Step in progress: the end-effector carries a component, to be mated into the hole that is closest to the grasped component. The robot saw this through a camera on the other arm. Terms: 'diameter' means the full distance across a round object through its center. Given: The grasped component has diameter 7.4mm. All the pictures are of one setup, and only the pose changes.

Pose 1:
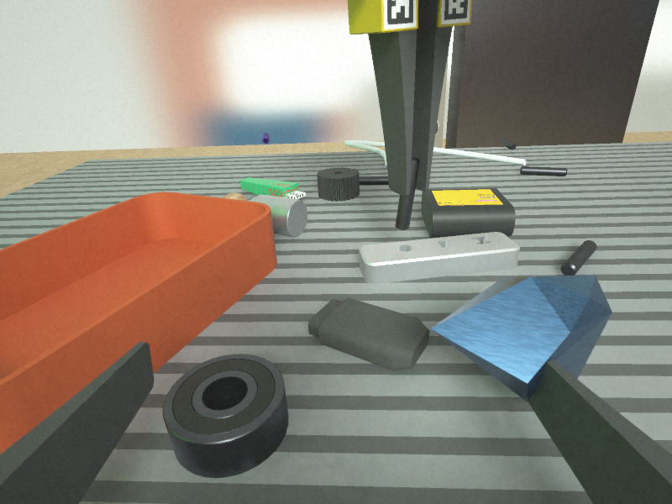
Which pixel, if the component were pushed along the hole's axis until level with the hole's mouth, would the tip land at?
(401, 248)

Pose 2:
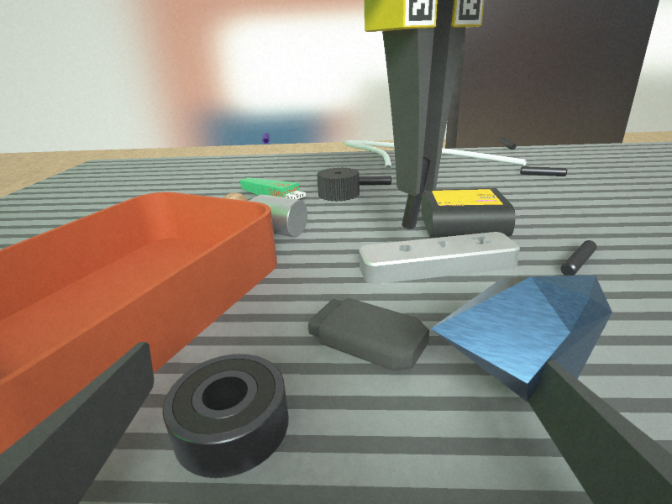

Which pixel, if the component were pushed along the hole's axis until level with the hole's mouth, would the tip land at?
(407, 247)

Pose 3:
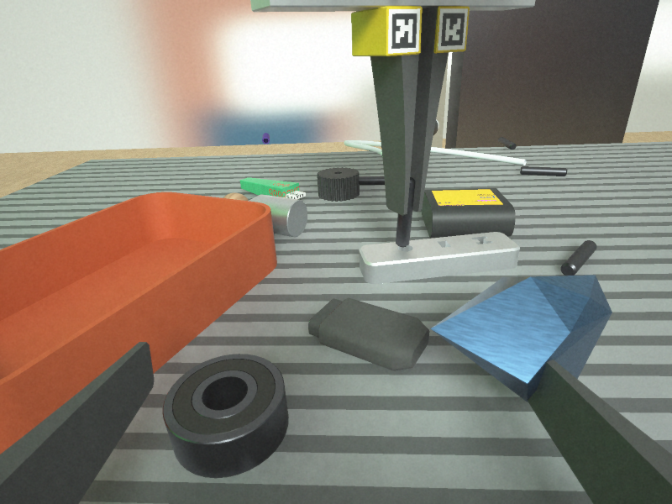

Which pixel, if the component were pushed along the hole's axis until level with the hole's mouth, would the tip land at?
(402, 247)
